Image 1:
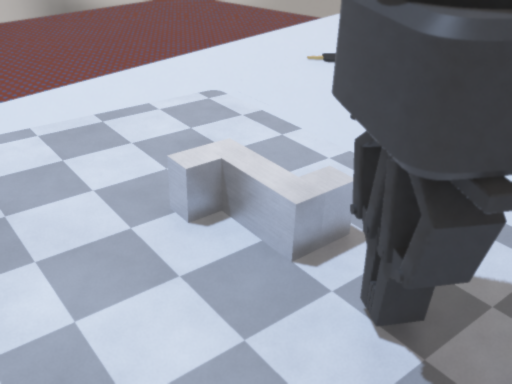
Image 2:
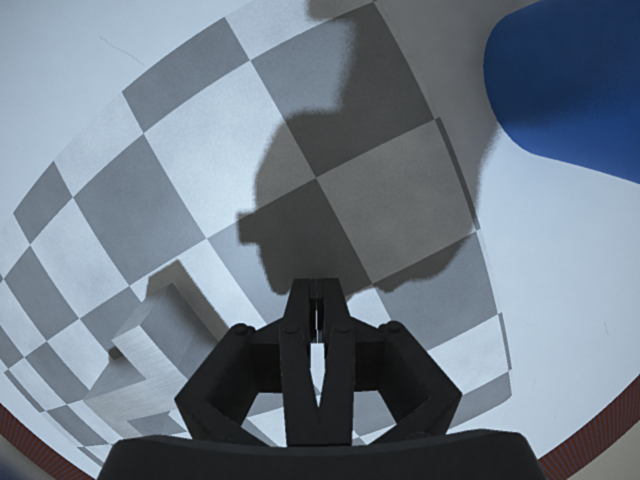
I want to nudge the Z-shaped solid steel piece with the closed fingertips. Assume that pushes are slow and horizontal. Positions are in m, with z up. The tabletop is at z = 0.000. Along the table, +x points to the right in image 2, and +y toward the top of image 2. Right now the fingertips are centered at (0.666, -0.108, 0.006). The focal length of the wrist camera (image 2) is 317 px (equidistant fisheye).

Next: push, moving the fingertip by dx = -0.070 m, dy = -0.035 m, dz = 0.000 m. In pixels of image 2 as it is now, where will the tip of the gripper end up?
(176, 357)

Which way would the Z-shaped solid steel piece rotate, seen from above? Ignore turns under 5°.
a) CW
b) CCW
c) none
c
